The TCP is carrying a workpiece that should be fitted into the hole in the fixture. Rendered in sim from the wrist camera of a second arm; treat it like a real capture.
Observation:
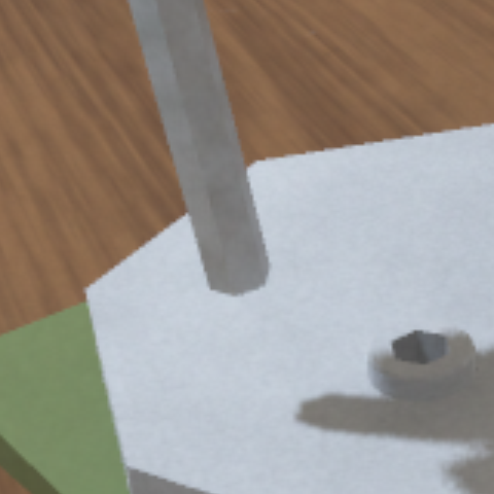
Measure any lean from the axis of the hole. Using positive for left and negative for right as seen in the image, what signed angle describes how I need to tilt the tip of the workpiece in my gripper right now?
6°
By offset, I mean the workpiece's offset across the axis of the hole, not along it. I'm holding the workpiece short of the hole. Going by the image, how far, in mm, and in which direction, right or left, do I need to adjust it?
18.5 mm, right
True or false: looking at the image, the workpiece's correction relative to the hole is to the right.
True
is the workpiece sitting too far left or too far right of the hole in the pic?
too far left
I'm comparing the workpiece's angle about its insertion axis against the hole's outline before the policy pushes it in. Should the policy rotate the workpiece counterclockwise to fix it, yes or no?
Yes.
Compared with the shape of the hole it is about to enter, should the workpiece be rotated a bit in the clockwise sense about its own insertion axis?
No
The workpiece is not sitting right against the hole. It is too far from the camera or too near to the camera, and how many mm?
Too near to the camera, by 4.9 mm.
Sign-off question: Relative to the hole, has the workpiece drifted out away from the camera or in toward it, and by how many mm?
In toward the camera, 4.9 mm
